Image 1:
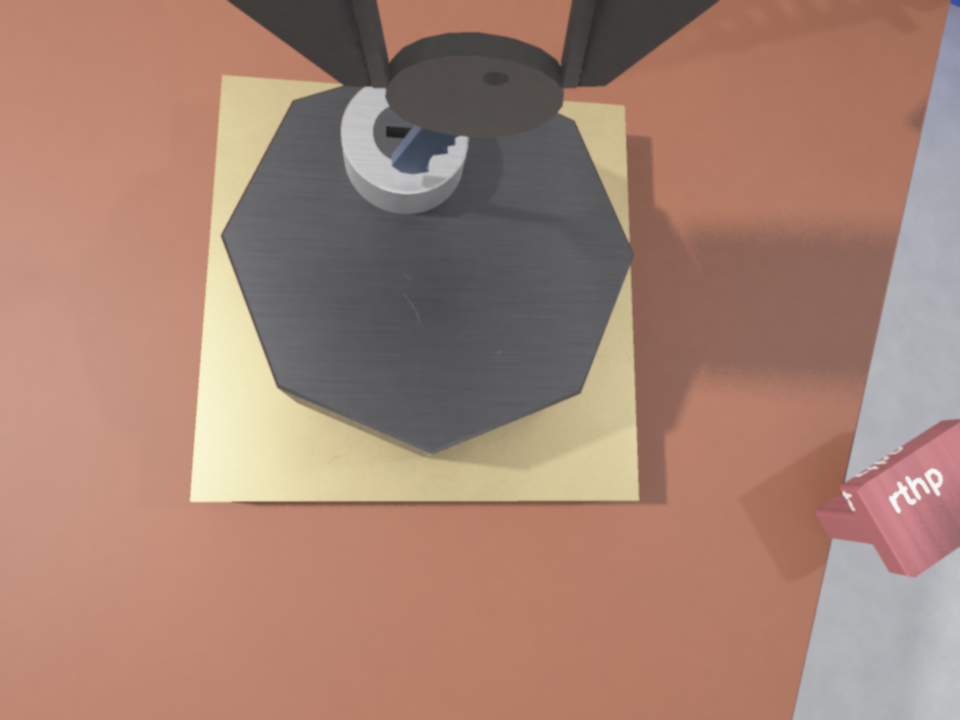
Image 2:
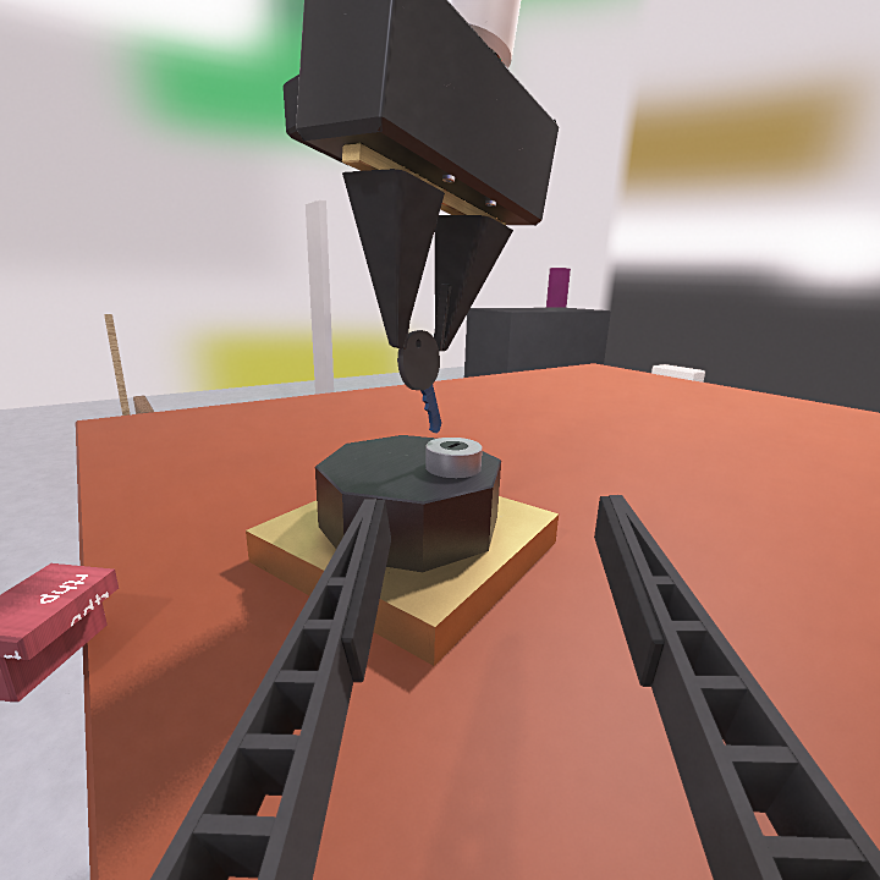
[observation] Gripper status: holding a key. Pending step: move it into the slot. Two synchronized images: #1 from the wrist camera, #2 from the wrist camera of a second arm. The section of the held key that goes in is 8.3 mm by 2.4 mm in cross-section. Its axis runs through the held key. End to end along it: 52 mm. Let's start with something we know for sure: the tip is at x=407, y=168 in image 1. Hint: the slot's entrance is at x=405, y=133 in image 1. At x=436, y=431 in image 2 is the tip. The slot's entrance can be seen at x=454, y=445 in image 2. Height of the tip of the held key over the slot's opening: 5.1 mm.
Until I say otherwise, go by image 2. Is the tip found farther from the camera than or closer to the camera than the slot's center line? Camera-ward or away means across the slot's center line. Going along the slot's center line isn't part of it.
Farther

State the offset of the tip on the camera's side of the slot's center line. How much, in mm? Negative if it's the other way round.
-5.6

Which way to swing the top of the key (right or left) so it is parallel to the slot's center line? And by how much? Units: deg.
Right, 13°

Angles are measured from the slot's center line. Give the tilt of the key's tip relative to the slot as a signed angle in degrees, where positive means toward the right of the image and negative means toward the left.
+13°

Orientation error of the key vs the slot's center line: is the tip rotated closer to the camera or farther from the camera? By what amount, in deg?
Farther, 9°

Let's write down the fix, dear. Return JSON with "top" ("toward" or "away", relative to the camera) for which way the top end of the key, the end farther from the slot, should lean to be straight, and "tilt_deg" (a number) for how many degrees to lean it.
{"top": "away", "tilt_deg": 9}
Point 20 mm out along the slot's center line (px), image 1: x=407, y=81
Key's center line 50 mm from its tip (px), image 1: x=506, y=56
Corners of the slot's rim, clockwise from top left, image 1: x=385, y=126, x=425, y=128, x=425, y=140, x=385, y=137
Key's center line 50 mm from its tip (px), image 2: x=413, y=336
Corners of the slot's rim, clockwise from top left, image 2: x=447, y=447, x=456, y=442, x=461, y=444, x=451, y=448
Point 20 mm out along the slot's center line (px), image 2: x=455, y=406
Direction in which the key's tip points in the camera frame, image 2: [0.21, 0.87, 0.45]
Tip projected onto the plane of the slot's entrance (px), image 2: x=436, y=441
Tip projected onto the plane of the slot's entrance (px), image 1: x=406, y=178

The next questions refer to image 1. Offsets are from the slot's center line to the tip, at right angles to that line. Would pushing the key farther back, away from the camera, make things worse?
No

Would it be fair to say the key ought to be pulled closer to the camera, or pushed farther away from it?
pushed
